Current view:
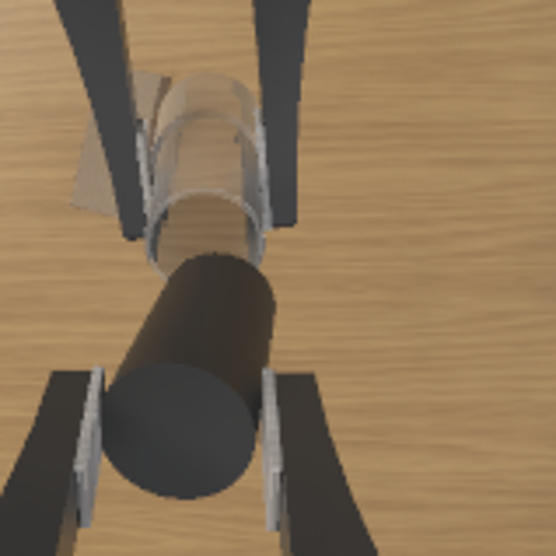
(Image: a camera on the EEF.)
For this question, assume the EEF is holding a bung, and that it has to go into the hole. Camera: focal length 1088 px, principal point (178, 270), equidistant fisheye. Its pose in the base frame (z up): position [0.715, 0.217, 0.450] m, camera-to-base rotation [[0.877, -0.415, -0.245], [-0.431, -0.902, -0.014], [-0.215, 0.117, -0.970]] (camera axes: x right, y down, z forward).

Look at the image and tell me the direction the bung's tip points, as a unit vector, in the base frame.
[0.10, 0.27, -0.96]

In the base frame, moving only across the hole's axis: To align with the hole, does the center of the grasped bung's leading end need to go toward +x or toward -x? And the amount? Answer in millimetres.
3.8 mm -x

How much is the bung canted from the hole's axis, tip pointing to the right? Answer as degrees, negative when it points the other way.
+8.0

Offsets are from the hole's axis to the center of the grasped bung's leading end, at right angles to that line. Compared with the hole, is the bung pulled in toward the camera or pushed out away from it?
Pulled in
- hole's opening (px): (204, 244)
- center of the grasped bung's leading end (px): (219, 305)
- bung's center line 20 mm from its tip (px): (200, 360)
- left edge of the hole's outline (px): (150, 242)
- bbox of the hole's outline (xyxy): [150, 194, 258, 292]
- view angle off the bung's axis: 26.9°
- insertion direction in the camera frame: [0.04, -0.44, 0.90]
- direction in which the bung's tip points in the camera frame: [0.18, -0.40, 0.90]
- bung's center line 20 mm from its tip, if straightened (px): (218, 365)
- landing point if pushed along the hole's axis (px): (220, 233)
